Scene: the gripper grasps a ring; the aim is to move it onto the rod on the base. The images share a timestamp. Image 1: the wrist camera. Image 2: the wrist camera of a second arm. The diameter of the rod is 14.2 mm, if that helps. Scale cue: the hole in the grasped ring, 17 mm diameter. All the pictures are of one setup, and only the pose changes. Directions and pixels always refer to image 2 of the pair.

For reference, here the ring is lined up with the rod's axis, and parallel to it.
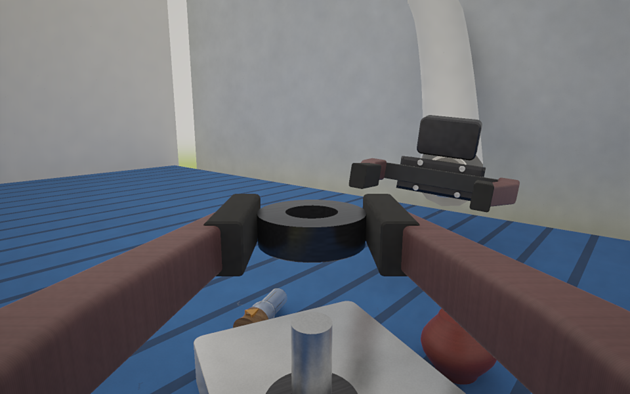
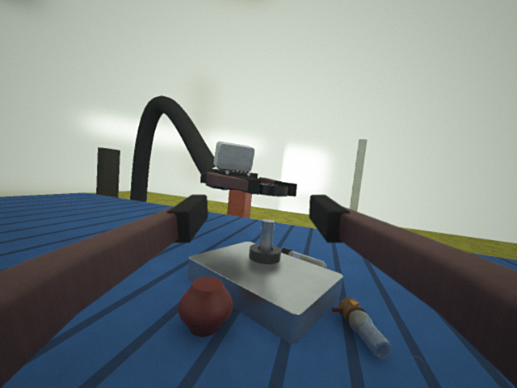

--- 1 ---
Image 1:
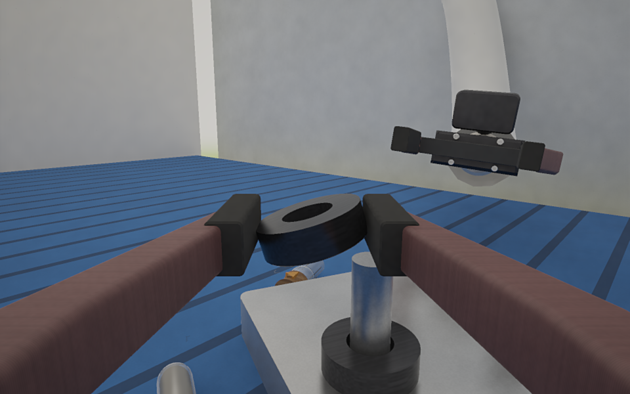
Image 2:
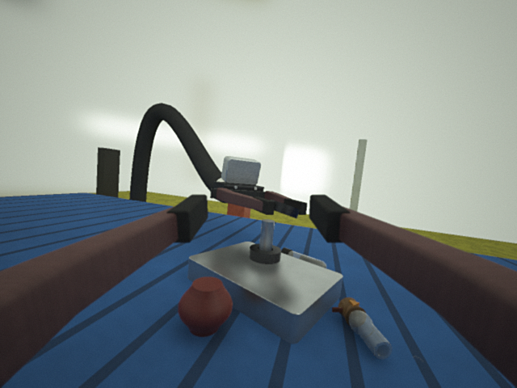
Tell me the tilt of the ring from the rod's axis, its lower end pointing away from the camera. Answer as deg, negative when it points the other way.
-9

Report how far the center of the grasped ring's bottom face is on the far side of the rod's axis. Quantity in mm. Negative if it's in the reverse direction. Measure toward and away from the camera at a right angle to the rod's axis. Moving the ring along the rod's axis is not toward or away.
13.6

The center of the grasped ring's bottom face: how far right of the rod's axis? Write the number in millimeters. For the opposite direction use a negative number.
14.3
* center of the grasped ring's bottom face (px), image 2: (282, 213)
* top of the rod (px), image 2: (268, 220)
